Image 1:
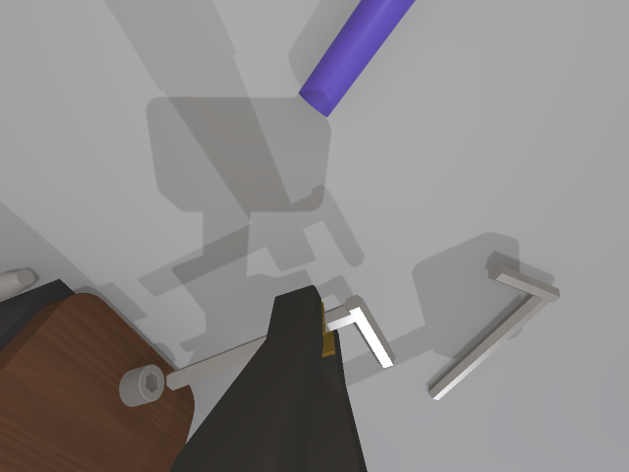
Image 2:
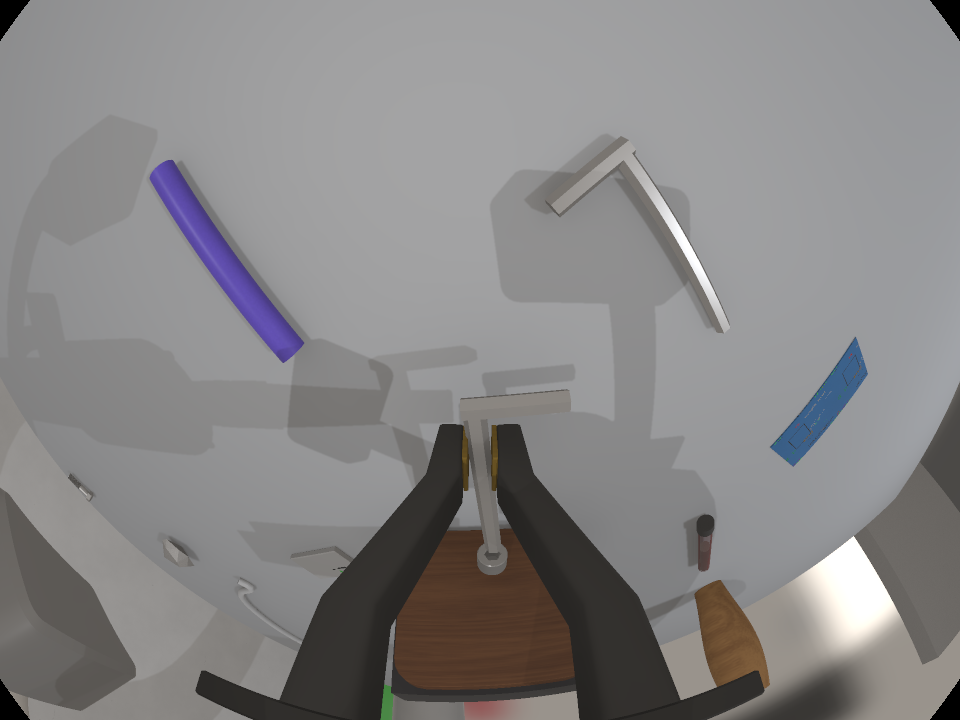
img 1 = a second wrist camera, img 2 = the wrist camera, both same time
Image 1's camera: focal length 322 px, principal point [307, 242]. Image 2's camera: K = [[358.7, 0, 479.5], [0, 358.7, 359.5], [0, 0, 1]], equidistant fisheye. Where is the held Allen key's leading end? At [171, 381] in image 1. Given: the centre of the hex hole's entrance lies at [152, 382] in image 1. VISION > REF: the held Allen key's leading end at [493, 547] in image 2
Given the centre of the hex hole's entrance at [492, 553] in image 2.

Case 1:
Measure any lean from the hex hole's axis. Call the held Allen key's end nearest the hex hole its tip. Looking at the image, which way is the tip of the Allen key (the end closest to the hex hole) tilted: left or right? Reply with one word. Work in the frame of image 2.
right

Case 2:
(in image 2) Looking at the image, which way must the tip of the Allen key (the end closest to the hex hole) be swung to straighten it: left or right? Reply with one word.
left

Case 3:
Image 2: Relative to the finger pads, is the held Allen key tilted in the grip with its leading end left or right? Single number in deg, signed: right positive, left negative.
+6

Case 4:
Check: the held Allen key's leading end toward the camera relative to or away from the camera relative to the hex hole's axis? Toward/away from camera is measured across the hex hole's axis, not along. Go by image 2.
toward

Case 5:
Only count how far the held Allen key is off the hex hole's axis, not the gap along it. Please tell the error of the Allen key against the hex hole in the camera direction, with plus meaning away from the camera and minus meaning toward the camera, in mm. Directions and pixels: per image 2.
-2 mm

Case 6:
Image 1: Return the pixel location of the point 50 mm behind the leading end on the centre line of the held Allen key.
[285, 337]

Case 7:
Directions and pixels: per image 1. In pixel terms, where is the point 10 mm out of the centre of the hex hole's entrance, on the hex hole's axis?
[174, 375]

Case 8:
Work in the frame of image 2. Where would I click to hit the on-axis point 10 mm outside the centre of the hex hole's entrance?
[493, 542]

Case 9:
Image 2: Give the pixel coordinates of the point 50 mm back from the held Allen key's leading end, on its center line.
[482, 472]

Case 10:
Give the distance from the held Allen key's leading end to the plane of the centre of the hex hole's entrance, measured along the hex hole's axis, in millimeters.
10 mm

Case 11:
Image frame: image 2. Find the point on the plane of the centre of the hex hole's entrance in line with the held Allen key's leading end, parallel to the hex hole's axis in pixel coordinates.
[492, 557]

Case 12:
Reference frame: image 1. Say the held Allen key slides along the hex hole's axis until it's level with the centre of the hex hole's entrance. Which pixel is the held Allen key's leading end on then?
[150, 387]

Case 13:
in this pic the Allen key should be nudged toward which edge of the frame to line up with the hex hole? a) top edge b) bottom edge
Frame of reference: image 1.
a

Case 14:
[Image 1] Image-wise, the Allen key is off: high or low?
Low
